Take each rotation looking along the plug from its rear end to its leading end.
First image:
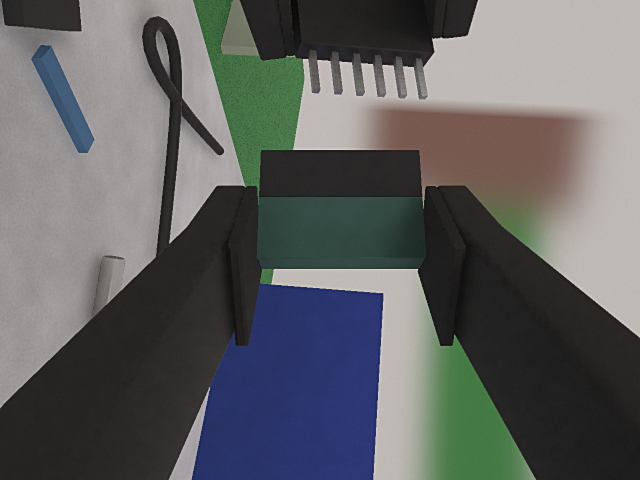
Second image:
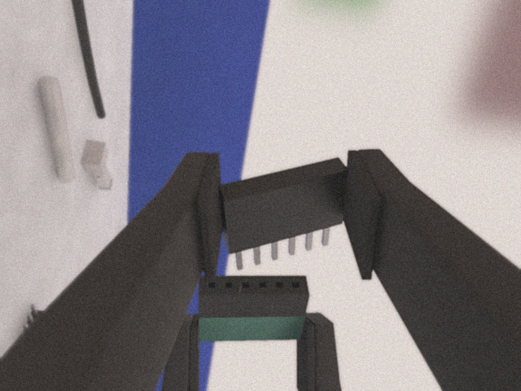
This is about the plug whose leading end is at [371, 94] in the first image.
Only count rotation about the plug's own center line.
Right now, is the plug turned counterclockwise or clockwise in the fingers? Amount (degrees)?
19 degrees counterclockwise
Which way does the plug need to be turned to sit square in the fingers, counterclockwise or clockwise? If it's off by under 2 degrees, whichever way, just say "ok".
clockwise
